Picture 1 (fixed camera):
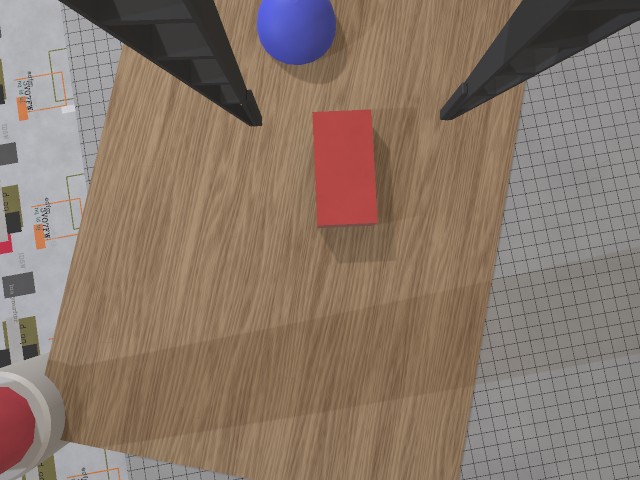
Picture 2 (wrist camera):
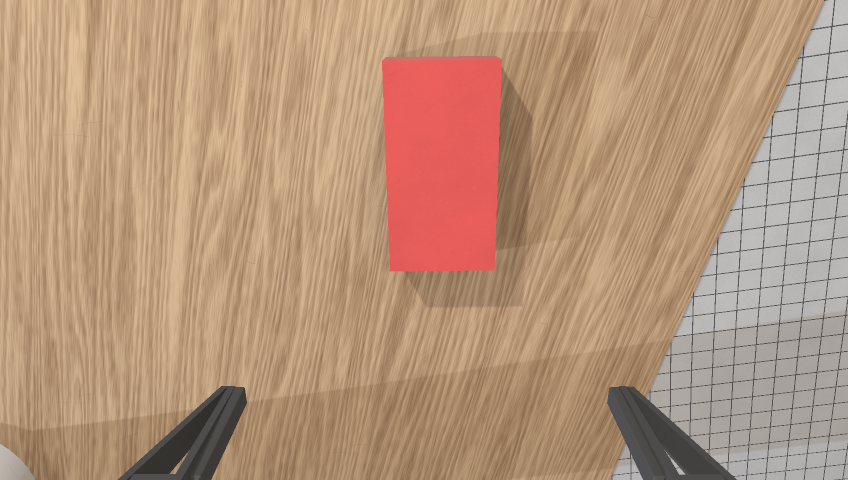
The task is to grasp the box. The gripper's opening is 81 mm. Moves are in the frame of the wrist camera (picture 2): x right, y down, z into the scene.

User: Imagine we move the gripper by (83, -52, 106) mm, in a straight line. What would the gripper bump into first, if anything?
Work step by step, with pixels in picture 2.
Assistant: Path of the gripper's tip: (426, 394) to (627, 196)
Height above the table: 165 mm to 47 mm
Nothing is in the way.
Answer: Nothing

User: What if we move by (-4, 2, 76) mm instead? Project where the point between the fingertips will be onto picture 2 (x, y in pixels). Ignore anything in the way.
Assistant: (415, 342)
